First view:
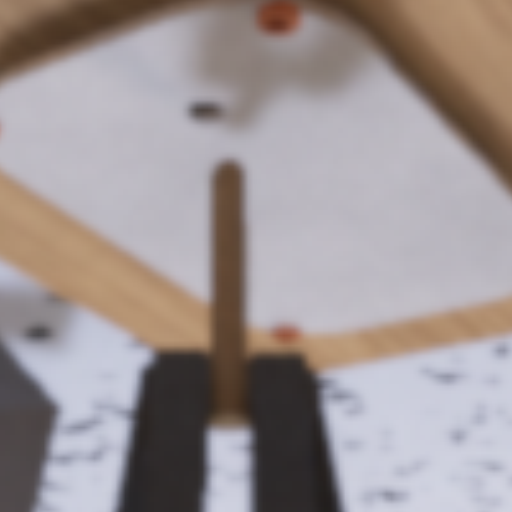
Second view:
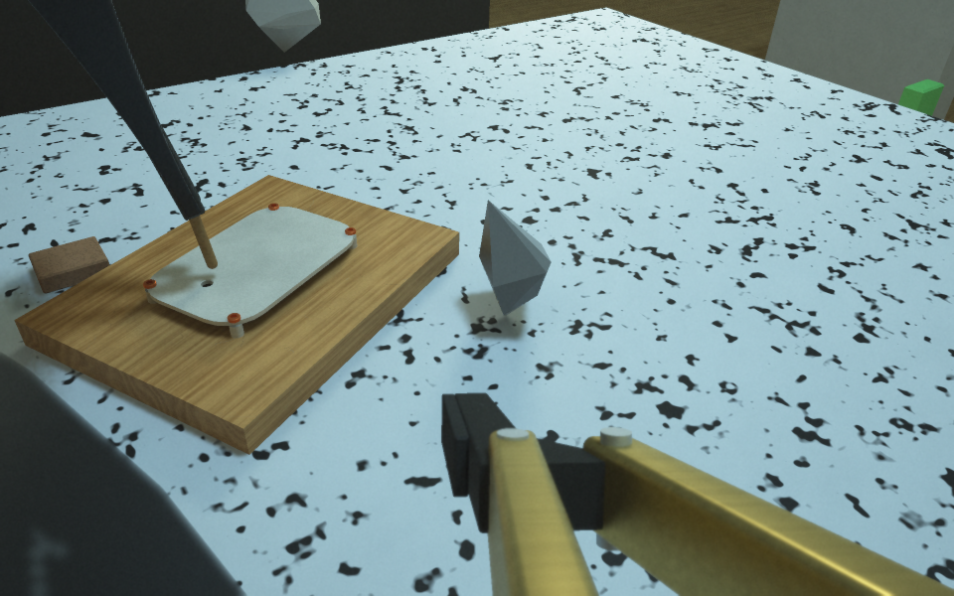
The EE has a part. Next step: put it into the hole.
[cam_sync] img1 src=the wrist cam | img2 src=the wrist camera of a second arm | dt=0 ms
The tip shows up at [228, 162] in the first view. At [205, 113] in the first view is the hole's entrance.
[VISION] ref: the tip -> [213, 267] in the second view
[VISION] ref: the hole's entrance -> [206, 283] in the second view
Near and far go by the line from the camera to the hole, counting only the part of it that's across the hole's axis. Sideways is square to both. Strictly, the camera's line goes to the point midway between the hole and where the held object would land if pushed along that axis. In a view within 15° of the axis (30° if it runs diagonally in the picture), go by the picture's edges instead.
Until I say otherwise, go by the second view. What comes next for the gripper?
Tilt the part's tail end 7 degrees right, pivoting on its tip. Shift the part 4 mm left and 3 mm closer to the camera. Then slide it straight in.

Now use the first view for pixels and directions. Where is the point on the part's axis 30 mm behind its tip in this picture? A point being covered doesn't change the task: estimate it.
[228, 378]

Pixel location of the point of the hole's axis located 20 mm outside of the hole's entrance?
[197, 257]

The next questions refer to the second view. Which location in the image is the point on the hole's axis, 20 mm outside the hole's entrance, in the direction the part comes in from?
[196, 241]

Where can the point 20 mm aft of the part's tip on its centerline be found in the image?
[198, 226]

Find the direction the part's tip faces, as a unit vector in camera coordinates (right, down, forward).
[0.09, 0.79, 0.60]

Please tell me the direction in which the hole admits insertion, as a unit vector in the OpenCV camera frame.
[-0.03, 0.81, 0.59]

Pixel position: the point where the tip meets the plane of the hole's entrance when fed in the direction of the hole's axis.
[215, 276]

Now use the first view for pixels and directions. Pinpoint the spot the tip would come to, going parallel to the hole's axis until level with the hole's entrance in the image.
[230, 132]

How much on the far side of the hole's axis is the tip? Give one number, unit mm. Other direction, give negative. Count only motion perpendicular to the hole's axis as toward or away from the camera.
4
